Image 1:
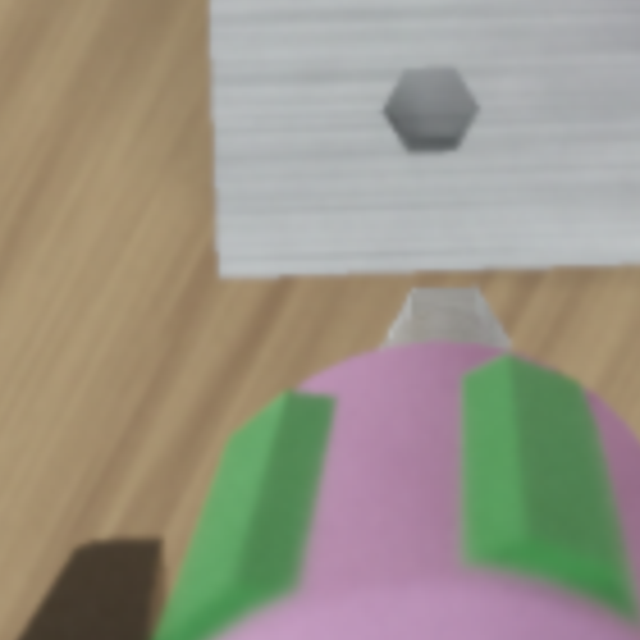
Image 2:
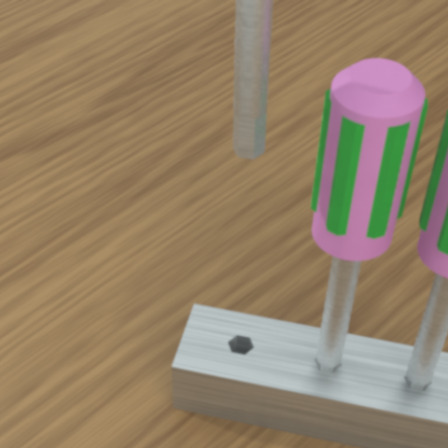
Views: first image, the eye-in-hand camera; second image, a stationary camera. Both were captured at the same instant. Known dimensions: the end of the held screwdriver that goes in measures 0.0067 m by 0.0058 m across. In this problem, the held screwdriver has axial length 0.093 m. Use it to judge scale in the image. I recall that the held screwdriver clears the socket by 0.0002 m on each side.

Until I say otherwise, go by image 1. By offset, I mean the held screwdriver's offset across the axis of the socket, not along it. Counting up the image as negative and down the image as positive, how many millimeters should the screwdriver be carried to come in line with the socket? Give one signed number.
-4.0 mm

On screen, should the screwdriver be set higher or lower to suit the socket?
higher

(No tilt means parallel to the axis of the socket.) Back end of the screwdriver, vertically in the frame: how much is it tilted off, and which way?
2°, up

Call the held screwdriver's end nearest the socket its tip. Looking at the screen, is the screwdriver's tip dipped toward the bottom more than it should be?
Yes
